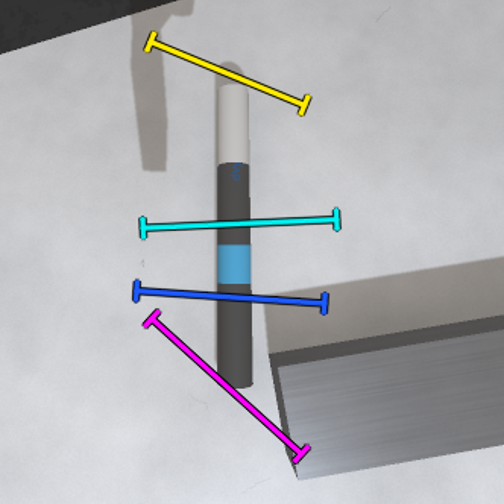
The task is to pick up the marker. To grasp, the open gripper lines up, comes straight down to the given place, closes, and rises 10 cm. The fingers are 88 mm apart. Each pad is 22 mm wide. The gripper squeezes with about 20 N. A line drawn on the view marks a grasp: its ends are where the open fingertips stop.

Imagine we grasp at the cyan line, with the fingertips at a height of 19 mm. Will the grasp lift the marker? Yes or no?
No
